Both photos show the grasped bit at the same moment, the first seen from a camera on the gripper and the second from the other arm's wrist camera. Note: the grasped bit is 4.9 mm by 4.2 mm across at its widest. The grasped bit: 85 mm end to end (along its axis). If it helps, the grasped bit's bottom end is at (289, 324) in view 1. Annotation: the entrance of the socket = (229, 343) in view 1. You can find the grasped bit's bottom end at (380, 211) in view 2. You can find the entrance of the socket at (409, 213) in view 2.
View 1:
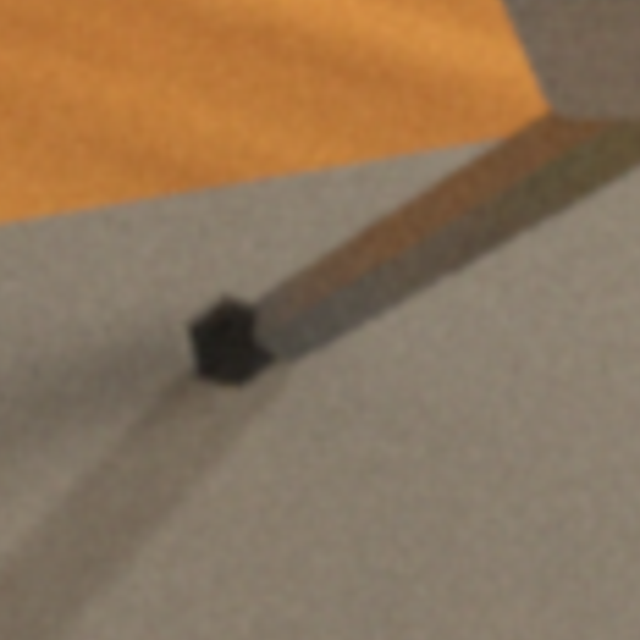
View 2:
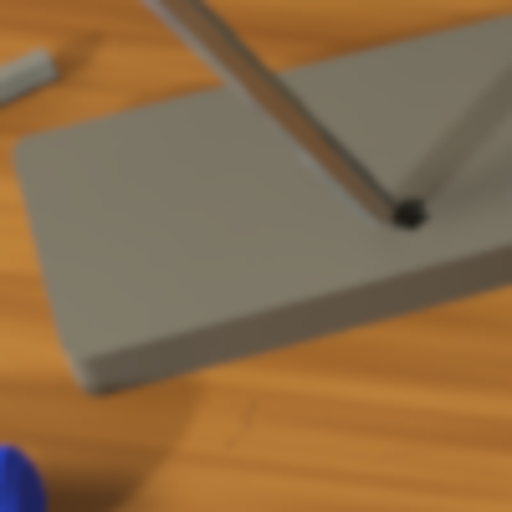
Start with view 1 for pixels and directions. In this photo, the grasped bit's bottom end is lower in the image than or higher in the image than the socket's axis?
Higher
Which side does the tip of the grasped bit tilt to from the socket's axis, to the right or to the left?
Left
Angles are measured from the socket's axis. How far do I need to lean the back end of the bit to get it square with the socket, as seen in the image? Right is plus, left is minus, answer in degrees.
-21°
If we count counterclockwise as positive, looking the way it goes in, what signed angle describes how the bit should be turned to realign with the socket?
12°
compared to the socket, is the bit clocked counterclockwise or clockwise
clockwise
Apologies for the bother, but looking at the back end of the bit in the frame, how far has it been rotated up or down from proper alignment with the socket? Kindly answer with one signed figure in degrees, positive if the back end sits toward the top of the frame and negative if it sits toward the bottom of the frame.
+3°
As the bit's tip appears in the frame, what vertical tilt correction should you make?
Tip tilted up
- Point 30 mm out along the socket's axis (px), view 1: (186, 248)
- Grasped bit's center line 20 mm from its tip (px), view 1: (415, 248)
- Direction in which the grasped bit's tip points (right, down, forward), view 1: [-0.51, 0.21, 0.84]
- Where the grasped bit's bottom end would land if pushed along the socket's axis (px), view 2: (383, 221)
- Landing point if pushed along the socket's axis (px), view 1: (291, 329)
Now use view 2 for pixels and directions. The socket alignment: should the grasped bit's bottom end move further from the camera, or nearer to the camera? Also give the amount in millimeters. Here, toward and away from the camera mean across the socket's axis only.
0.4 mm further
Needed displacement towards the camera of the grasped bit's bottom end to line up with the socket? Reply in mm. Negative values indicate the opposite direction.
-0.4
